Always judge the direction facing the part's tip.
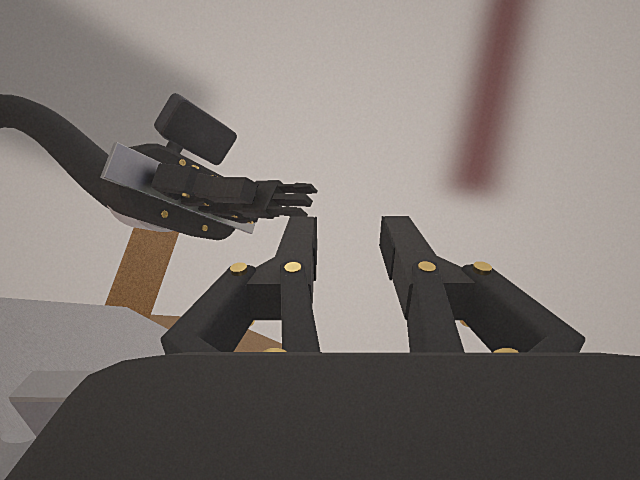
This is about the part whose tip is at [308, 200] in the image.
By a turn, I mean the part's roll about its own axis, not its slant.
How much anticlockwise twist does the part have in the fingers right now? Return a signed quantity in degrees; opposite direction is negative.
-12
